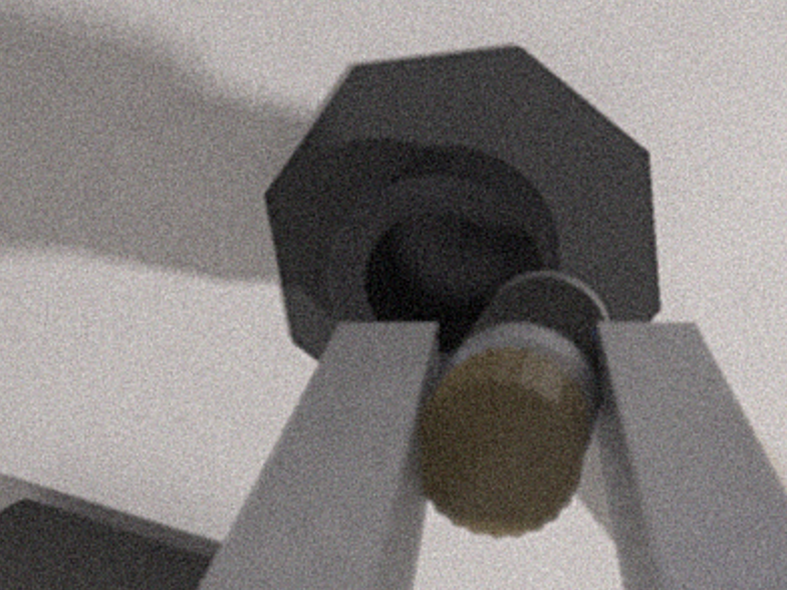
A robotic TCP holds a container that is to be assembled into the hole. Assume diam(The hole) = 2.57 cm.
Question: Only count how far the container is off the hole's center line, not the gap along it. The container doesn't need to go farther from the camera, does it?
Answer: No, it doesn't.

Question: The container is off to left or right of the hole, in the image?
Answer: Right

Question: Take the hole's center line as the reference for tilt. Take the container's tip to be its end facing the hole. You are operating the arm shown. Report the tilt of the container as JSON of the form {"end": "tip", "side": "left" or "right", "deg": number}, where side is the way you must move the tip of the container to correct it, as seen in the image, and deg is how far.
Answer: {"end": "tip", "side": "left", "deg": 6}
